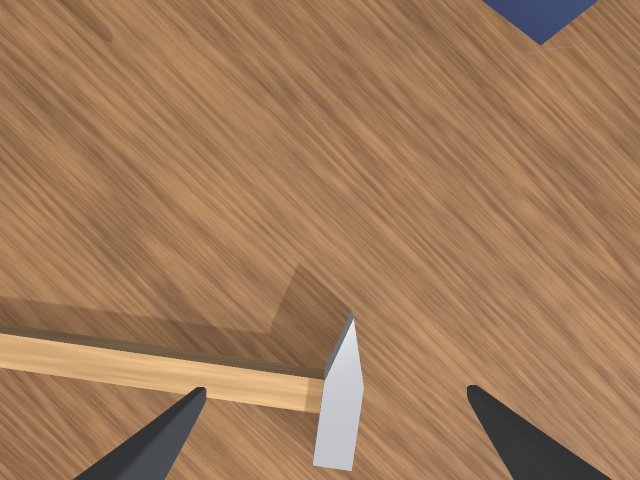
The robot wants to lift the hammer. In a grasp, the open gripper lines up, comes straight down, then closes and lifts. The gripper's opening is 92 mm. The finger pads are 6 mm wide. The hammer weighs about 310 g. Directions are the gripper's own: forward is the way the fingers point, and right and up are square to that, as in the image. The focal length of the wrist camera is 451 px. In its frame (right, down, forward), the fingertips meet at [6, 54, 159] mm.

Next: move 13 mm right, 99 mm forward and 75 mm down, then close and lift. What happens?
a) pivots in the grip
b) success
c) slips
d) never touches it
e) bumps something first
b

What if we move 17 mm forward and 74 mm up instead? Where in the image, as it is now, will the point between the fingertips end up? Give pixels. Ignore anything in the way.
[332, 184]

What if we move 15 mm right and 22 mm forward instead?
[373, 370]
